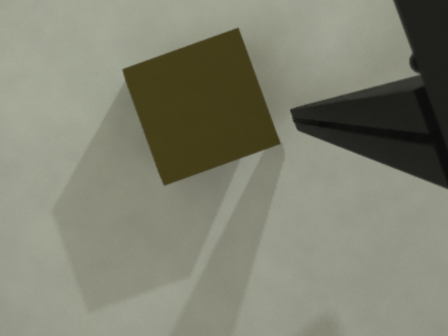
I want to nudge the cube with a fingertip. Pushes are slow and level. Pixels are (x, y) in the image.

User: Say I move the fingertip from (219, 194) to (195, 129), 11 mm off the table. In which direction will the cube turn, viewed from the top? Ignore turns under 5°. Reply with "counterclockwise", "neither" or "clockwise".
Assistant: neither
